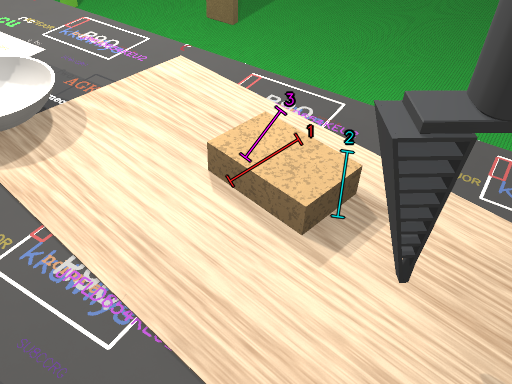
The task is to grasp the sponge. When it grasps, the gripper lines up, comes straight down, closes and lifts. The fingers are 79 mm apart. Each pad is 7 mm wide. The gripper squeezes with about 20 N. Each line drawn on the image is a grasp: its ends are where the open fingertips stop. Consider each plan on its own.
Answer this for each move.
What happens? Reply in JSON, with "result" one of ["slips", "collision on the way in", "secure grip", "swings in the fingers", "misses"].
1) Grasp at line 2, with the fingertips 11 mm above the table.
{"result": "slips"}
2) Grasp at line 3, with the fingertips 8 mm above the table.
{"result": "collision on the way in"}
